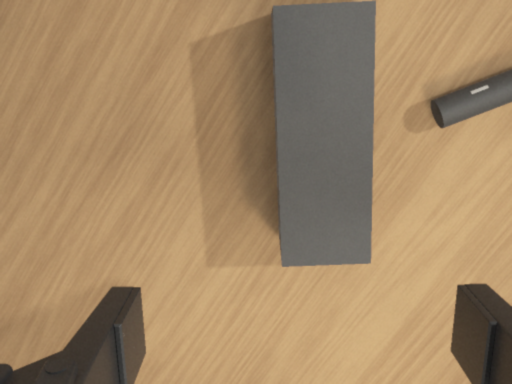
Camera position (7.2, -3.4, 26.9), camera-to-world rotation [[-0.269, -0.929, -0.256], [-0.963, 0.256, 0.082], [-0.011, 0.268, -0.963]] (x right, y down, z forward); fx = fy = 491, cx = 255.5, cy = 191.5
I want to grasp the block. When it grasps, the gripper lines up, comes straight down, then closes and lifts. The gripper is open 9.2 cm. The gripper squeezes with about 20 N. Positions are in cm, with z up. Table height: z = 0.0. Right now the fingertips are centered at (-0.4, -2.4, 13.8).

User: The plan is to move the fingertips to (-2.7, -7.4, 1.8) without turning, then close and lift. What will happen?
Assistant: A finger hits the block on the way in.

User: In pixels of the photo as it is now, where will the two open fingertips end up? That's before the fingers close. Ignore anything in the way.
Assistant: (296, 218) and (468, 216)

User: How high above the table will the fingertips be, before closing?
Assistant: 1.8 cm

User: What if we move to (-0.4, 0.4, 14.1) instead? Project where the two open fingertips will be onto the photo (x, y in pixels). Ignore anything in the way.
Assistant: (52, 347) and (361, 345)

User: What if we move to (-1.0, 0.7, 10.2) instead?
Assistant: (92, 302) and (335, 300)
